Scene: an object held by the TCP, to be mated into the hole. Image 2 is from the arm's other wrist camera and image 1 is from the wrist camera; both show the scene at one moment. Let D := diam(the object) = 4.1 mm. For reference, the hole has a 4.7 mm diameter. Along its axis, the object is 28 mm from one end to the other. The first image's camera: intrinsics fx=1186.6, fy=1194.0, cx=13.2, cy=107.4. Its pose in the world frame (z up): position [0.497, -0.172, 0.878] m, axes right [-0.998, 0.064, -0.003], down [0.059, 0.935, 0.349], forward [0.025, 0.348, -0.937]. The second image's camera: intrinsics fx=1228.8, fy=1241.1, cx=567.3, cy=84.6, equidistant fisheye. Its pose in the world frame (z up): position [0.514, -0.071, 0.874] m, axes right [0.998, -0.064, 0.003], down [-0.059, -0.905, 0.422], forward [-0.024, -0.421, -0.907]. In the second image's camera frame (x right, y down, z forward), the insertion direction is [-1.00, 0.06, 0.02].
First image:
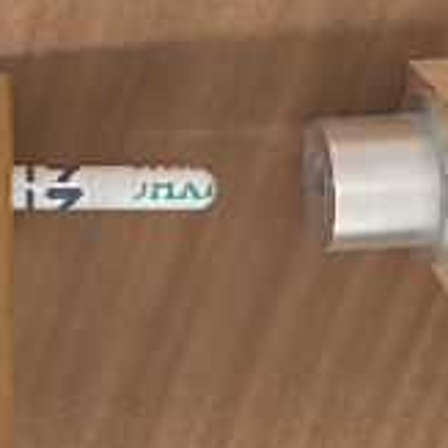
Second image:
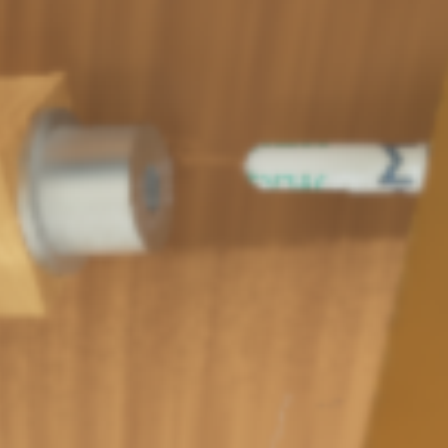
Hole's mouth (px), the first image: [318, 184]
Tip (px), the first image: [215, 187]
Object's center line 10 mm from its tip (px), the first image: [111, 187]
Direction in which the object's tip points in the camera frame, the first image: [1.00, 0.00, 0.00]
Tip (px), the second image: [247, 166]
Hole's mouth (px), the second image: [151, 188]
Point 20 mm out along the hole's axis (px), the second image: [353, 179]
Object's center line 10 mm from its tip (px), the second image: [350, 167]
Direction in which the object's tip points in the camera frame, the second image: [-1.00, 0.00, 0.00]
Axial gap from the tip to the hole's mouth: 9.3 mm
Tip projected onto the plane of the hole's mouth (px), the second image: [156, 170]
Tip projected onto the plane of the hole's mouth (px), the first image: [313, 182]
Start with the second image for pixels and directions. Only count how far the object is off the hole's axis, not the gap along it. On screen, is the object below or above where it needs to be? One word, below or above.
above
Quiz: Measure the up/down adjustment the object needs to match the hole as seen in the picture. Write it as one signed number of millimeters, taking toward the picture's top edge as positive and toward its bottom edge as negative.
-1.7 mm
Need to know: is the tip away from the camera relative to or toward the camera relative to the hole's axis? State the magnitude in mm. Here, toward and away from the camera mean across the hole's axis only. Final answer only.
1.6 mm away
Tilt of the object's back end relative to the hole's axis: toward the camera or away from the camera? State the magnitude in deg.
2 degrees away
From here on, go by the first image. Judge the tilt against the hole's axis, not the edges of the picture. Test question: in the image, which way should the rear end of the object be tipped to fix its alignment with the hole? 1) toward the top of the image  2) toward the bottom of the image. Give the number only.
2
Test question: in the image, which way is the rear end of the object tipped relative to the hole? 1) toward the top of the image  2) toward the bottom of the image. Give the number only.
1
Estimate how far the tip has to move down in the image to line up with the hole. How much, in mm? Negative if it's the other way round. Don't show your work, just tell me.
0.3
